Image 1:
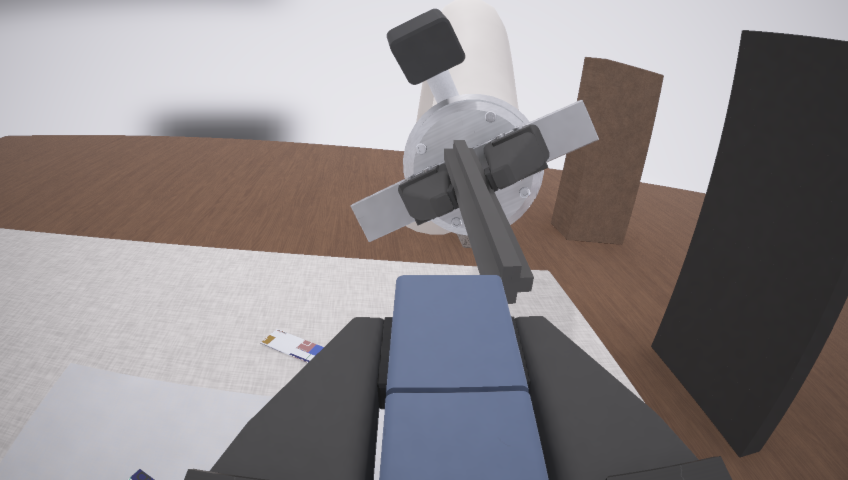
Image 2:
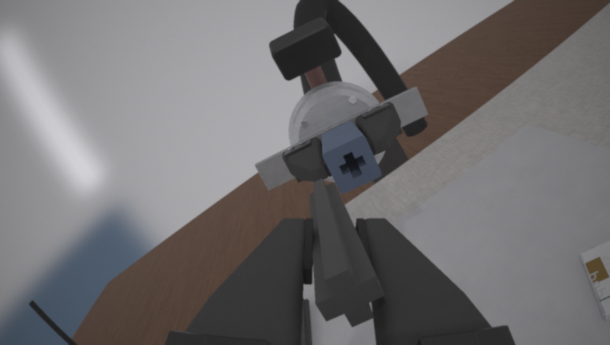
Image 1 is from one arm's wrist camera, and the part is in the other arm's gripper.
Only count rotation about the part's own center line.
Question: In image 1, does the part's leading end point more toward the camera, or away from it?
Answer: Toward

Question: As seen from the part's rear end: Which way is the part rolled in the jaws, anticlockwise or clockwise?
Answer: Anticlockwise
